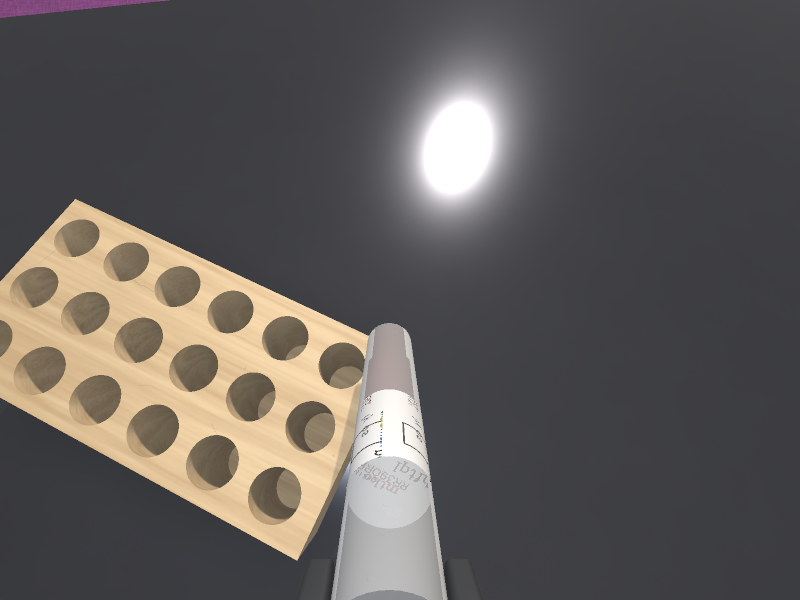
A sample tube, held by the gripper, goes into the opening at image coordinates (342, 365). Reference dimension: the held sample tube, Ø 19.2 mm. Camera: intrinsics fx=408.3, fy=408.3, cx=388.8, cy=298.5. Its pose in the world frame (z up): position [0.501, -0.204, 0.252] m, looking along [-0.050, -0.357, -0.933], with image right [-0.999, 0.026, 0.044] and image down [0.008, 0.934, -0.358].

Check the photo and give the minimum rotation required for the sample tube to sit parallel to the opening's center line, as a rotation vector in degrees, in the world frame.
[36, -3, 0]
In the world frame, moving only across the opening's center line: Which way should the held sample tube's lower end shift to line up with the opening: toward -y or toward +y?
+y
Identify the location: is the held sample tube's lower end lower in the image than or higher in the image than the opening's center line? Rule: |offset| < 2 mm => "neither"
higher
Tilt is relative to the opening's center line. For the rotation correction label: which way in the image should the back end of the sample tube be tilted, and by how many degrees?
Right, 2°
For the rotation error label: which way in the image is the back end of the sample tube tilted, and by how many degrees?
Left, 2°
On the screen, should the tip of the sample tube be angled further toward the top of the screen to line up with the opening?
No
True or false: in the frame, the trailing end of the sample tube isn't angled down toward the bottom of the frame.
False
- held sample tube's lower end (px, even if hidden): (389, 342)
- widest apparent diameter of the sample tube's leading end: 39 px
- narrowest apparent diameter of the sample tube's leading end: 36 px
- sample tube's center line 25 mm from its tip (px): (389, 366)
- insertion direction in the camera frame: [-0.04, 0.36, 0.93]
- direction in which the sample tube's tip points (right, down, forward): [0.00, -0.26, 0.96]
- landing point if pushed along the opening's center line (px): (388, 350)
